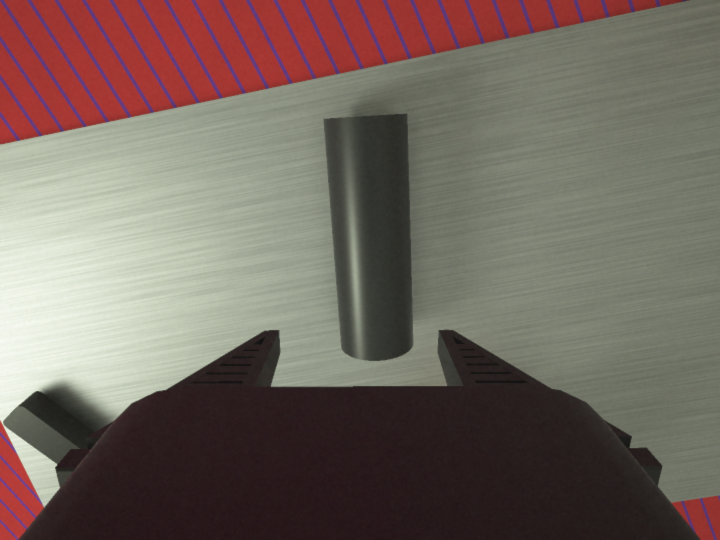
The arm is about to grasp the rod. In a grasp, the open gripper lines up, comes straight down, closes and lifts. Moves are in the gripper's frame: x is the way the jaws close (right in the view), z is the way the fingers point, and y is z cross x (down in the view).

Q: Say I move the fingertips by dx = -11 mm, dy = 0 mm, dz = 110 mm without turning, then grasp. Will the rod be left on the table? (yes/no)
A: yes

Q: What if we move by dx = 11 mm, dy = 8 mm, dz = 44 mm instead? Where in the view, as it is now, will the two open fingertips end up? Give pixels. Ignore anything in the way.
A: [325, 311] and [447, 311]

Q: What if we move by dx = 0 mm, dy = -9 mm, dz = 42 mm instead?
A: [295, 271] and [421, 271]
